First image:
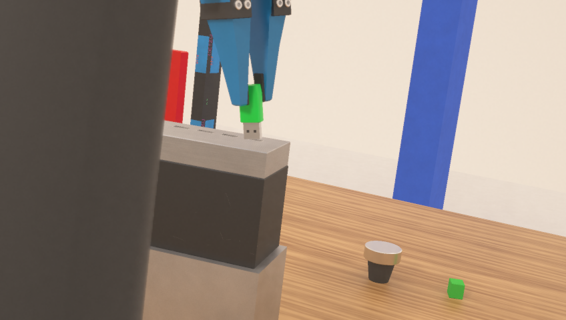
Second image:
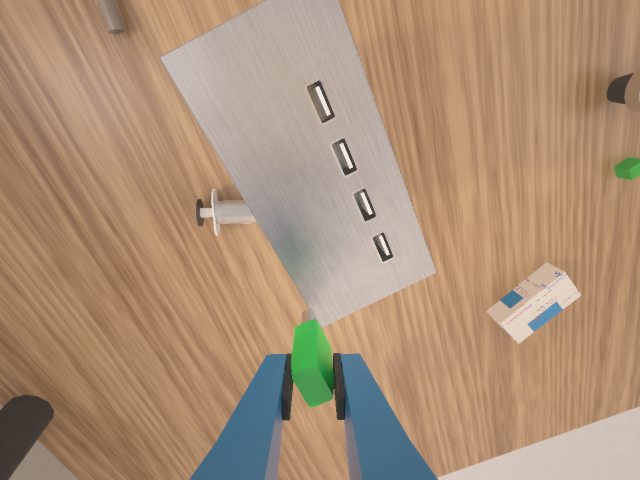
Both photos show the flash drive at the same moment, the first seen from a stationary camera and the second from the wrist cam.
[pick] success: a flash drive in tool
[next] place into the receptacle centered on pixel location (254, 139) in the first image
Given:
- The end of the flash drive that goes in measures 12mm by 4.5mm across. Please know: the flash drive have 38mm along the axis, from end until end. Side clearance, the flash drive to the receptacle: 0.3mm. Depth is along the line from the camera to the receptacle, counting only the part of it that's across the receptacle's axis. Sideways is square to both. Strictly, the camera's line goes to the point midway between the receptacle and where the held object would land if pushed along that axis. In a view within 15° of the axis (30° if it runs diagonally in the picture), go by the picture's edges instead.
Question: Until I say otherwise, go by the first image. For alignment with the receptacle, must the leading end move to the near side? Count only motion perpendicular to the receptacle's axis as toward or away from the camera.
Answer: No

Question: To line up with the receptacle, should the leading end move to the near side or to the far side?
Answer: Far side

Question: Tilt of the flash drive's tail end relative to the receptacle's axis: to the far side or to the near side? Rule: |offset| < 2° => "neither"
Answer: neither

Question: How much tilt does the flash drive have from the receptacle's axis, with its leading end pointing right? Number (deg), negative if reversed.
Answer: 10

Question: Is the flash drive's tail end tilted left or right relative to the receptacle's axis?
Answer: Left

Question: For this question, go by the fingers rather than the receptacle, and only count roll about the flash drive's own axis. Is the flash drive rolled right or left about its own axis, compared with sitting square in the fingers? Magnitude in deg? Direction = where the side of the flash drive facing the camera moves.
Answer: Right, 26°

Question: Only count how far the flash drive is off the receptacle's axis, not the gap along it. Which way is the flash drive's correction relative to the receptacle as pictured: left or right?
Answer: Right

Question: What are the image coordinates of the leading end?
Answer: [253, 138]

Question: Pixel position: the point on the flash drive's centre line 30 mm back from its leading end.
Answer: [250, 95]

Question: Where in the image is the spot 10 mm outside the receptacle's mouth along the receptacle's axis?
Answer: [255, 126]

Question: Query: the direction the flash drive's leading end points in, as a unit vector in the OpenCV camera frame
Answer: [0.05, 0.98, 0.21]

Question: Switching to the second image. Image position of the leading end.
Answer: [313, 321]

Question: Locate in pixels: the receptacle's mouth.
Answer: [383, 247]

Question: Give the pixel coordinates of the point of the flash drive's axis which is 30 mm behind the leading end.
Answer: [312, 369]

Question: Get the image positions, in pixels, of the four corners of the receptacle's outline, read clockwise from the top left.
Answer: [372, 237], [383, 232], [393, 256], [382, 262]

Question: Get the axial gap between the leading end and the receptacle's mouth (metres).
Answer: 0.0082 m

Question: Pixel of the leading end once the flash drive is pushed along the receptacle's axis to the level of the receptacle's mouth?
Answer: [310, 310]

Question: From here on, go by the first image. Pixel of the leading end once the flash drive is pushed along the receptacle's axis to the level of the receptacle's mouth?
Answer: [251, 150]

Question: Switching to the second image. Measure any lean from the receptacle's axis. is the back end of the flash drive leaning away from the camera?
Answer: no

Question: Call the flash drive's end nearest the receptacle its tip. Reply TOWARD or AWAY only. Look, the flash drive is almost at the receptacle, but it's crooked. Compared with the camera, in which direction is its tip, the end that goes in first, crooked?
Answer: AWAY
